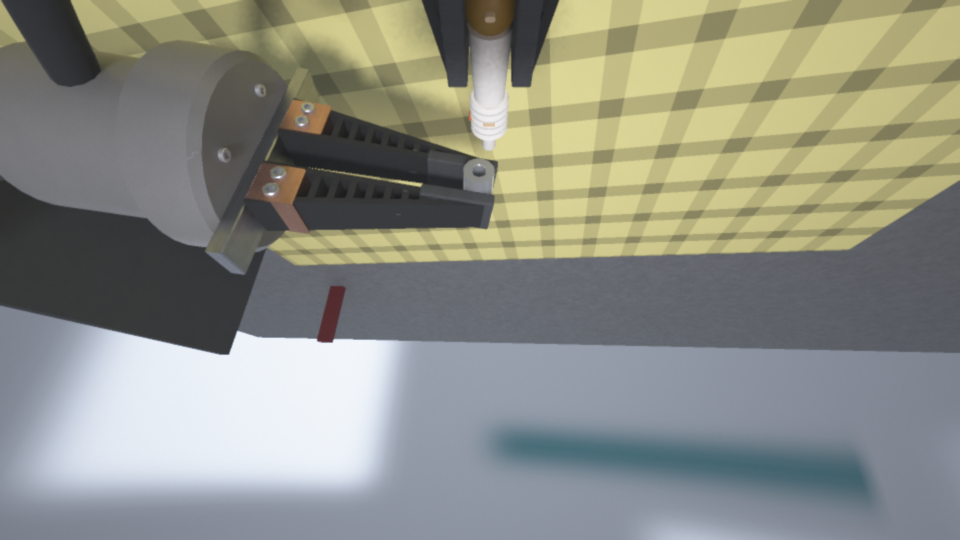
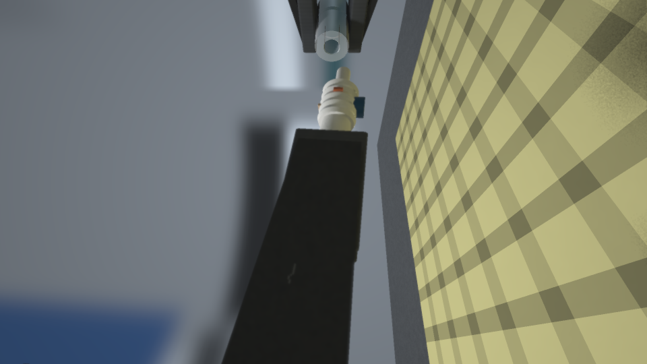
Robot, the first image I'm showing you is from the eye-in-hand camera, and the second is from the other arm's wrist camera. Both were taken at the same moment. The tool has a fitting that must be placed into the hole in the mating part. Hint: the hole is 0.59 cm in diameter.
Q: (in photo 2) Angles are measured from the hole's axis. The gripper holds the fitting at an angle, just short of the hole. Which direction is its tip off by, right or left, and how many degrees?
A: Right, 6.2 degrees
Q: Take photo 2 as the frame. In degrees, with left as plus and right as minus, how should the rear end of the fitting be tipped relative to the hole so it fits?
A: -6.2°
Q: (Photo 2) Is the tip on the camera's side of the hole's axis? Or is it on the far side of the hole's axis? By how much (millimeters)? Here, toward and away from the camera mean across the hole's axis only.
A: far side, 3 mm
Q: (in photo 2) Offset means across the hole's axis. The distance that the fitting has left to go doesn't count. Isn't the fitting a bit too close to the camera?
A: No
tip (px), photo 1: (488, 145)
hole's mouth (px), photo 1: (479, 170)
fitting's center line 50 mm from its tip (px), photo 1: (490, 14)
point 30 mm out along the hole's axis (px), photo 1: (481, 108)
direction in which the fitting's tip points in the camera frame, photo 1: [0.02, 0.33, 0.94]
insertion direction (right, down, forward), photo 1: [-0.04, 0.43, 0.90]
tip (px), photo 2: (343, 72)
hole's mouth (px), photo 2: (331, 47)
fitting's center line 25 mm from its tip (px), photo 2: (335, 125)
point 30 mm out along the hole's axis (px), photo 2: (330, 111)
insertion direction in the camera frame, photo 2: [0.03, -0.92, 0.39]
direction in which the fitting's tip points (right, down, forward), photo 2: [0.14, -0.90, 0.42]
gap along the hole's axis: 9 mm
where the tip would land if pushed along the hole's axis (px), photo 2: (343, 54)
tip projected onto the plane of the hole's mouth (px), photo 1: (487, 162)
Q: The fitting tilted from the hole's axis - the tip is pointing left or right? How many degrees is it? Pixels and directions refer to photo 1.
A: right, 2.6°
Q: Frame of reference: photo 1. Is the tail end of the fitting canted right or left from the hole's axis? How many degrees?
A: left, 2.6°
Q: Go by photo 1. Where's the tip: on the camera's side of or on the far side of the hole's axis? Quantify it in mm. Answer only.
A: far side, 5 mm
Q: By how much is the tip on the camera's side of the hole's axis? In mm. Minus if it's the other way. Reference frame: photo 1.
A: -5
